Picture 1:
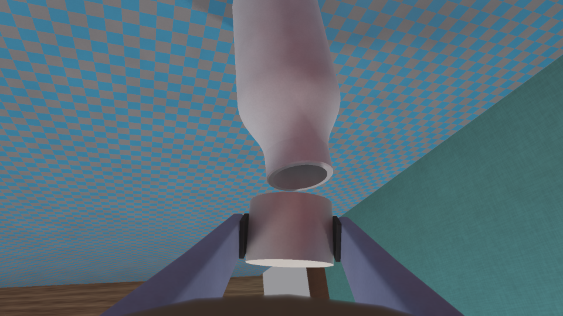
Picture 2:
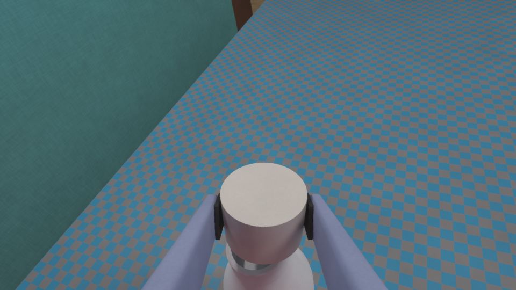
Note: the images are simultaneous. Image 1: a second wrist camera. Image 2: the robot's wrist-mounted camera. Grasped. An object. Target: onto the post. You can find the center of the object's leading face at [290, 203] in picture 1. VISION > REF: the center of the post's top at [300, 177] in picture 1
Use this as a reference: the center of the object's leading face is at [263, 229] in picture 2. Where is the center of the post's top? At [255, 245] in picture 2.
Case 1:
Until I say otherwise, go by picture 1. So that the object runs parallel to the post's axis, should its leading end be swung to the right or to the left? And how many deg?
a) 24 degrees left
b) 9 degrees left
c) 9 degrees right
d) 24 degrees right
b
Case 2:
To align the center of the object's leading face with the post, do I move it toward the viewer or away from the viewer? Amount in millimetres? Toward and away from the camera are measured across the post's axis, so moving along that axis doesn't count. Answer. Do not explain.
1.5 mm toward
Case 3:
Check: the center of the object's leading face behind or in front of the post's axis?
Behind
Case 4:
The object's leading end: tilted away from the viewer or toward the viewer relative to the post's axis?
Toward
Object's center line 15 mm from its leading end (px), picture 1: [290, 235]
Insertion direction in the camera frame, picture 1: [-0.11, -0.87, 0.48]
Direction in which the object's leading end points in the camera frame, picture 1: [0.04, -0.92, 0.38]
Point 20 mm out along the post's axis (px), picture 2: [249, 225]
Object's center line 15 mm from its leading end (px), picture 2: [263, 209]
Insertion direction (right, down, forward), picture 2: [0.16, 0.71, 0.69]
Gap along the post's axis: 11.8 mm
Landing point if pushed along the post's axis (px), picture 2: [267, 240]
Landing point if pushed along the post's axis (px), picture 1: [288, 180]
